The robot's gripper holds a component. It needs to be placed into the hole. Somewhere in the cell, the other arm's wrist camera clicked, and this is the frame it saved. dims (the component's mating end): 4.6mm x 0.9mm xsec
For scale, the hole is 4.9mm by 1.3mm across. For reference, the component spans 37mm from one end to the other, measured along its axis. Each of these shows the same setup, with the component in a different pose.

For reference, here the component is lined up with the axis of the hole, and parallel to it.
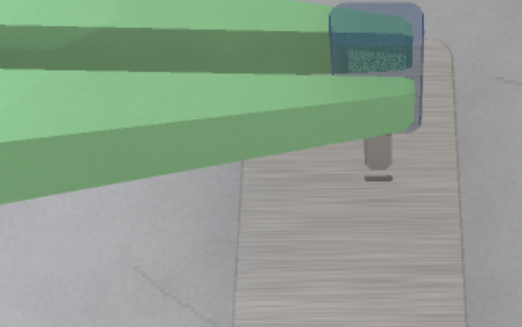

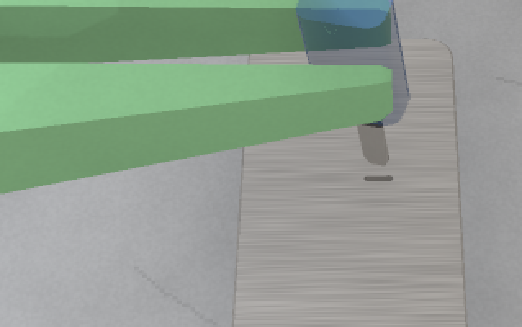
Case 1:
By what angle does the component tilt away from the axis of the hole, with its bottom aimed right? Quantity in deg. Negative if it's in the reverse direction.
7
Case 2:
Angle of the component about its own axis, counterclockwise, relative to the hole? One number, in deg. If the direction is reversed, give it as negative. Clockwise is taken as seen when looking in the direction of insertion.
-20
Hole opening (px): (378, 178)

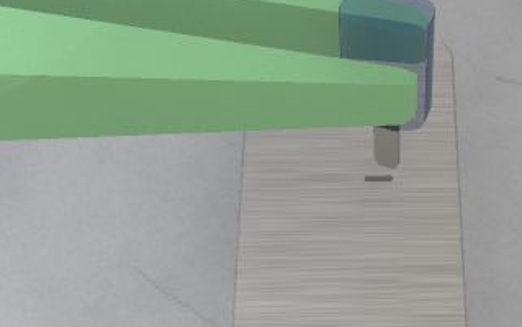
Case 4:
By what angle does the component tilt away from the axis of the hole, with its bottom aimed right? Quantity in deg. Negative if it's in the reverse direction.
0
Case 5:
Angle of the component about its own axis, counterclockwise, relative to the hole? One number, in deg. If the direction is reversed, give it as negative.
-21
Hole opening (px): (378, 178)

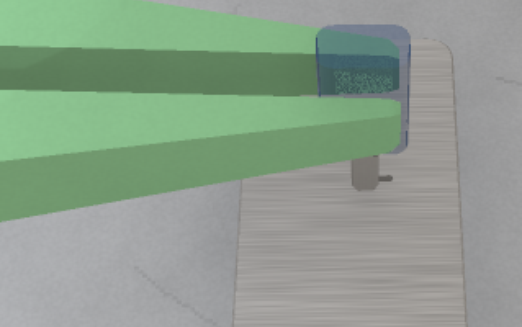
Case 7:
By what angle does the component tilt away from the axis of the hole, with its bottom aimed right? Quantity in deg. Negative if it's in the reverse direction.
0
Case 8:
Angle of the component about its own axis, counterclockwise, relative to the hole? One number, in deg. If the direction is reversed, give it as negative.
0
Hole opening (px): (378, 178)

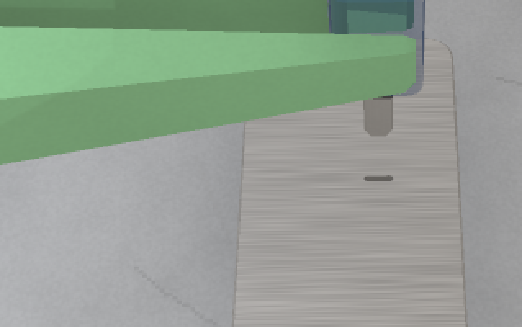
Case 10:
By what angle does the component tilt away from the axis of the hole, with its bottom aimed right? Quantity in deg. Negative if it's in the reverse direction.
0
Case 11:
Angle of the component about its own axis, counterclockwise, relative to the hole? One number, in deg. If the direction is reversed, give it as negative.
0
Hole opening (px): (378, 178)

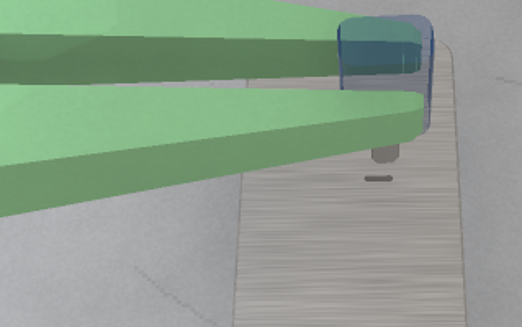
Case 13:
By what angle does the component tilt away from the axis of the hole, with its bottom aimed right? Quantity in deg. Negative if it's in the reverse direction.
0
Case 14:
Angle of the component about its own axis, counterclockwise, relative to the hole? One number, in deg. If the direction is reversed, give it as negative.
3
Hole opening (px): (378, 178)

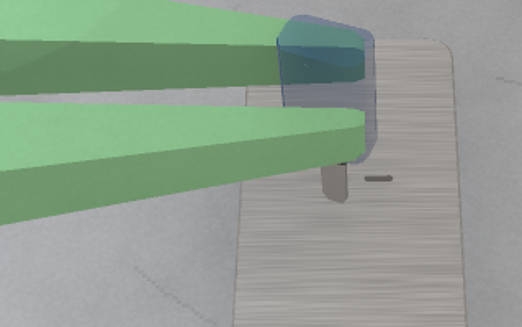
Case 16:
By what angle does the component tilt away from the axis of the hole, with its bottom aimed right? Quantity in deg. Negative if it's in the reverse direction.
0
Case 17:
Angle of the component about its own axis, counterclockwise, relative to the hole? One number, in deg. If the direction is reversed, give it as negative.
-21
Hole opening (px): (378, 178)

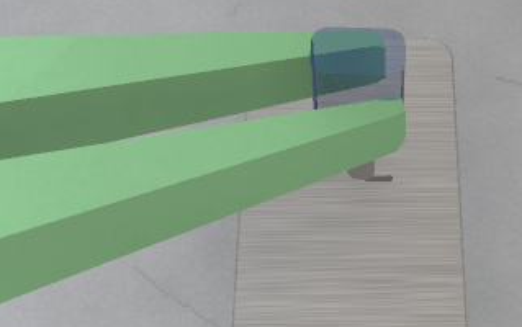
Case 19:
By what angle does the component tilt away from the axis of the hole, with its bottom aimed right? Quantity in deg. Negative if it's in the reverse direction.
0
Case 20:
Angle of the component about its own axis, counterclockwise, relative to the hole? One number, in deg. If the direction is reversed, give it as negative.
-3
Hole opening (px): (378, 178)
